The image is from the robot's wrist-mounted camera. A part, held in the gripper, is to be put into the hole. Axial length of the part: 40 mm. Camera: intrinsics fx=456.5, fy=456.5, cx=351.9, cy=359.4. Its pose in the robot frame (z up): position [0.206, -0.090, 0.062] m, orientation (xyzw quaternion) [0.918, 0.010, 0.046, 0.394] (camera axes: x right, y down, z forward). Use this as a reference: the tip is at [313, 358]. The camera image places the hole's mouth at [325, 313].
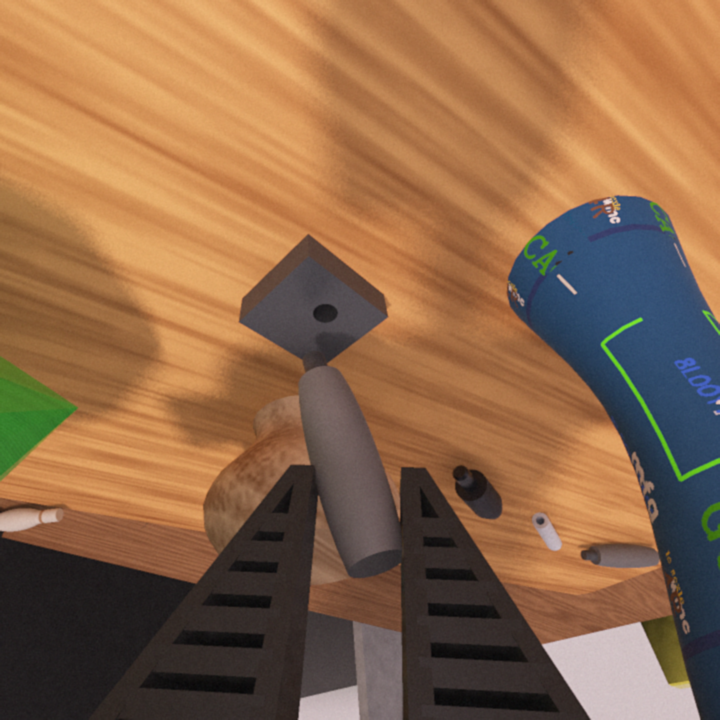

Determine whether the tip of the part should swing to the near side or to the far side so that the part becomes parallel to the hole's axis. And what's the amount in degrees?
Near side, 1 degree
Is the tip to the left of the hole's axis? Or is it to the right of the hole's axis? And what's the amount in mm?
Left, 3 mm
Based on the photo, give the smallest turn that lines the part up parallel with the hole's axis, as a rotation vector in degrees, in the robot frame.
[1, -11, 0]
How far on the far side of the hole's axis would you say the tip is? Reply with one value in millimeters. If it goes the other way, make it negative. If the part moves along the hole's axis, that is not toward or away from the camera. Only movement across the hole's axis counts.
+3
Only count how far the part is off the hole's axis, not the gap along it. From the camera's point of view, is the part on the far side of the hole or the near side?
The far side
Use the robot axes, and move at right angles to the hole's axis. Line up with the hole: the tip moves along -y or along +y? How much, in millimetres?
+y, 3 mm
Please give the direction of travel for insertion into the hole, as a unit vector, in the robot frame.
[0.00, 0.00, -1.00]
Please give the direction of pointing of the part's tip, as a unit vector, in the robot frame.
[-0.20, -0.02, -0.98]
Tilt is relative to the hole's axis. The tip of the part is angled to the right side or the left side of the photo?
It is angled to the left side.
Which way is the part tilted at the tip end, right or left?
Left
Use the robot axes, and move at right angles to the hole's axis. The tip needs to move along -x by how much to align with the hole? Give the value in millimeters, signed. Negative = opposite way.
-3
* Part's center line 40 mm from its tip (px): [376, 563]
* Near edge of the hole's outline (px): [325, 303]
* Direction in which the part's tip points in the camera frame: [-0.27, -0.70, 0.67]
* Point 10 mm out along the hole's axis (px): [327, 348]
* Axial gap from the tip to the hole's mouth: 10 mm
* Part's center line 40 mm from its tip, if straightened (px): [318, 574]
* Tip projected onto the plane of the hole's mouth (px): [312, 324]
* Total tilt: 11 degrees
